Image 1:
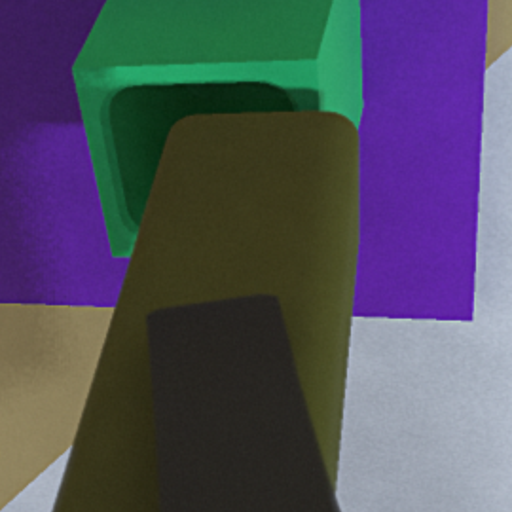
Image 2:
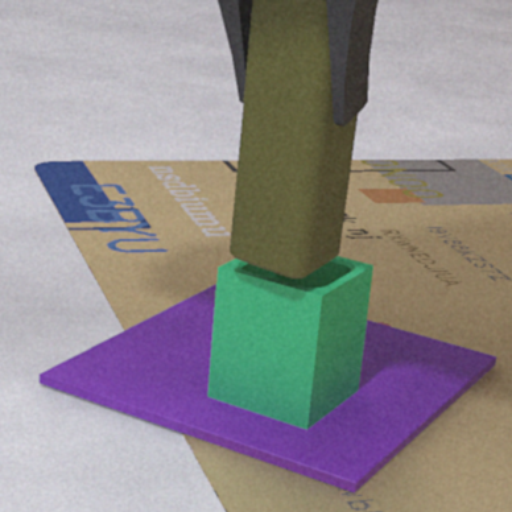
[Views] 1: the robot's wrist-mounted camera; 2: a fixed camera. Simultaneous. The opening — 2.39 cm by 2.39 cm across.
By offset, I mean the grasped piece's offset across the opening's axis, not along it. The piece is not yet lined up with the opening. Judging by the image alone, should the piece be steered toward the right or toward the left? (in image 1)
Toward the left

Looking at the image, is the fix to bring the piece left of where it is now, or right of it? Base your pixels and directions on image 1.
The fix is to bring it left.

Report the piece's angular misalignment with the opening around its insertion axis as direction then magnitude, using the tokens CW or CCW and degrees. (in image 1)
CW 1.7

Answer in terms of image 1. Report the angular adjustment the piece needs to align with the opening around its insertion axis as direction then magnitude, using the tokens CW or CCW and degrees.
CCW 1.7

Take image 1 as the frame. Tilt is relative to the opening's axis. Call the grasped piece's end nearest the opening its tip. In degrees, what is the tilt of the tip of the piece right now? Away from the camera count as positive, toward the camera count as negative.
+4.2°

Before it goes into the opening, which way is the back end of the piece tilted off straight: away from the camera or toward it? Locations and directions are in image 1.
The back end is tilted 4.2° toward the camera.

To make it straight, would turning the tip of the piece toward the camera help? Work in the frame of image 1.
Yes

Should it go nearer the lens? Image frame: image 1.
No

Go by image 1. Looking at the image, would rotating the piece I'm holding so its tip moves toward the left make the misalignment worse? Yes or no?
Yes

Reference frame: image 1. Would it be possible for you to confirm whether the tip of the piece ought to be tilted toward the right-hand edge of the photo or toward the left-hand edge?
It ought to be tilted toward the right-hand edge.
